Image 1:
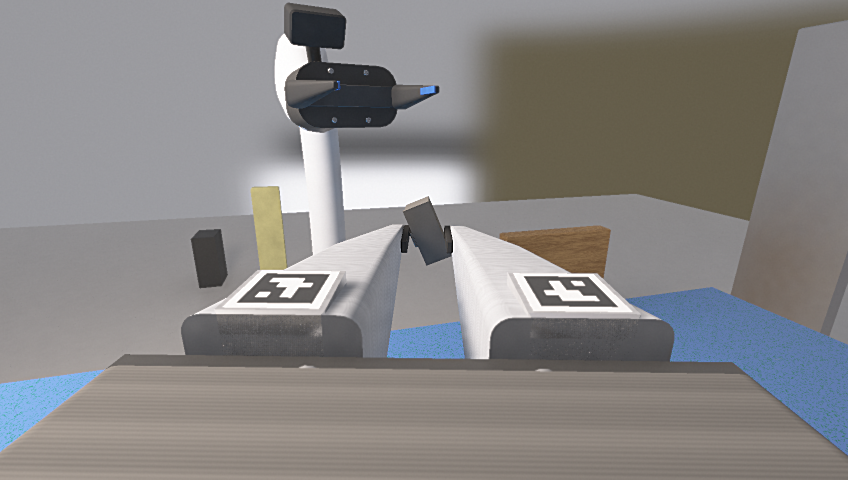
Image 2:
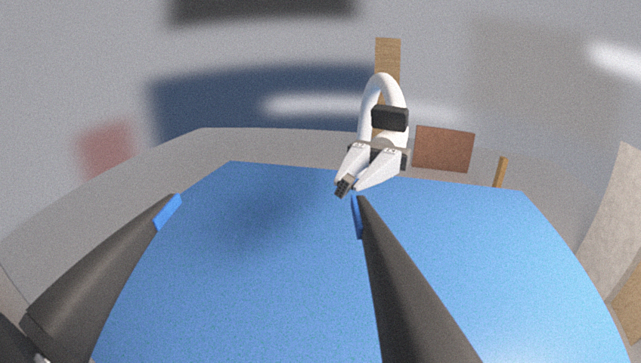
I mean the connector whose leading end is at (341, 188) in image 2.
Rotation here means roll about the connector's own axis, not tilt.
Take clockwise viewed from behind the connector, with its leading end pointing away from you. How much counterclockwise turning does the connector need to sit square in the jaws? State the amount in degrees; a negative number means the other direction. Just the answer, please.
-23

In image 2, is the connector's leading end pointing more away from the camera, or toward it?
toward

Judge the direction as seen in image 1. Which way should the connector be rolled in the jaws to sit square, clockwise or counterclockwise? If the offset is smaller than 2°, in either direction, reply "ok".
clockwise

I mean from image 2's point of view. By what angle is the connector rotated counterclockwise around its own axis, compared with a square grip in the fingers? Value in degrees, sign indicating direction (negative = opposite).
-23

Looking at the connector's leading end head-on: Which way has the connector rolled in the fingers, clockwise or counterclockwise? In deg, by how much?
clockwise, 23°
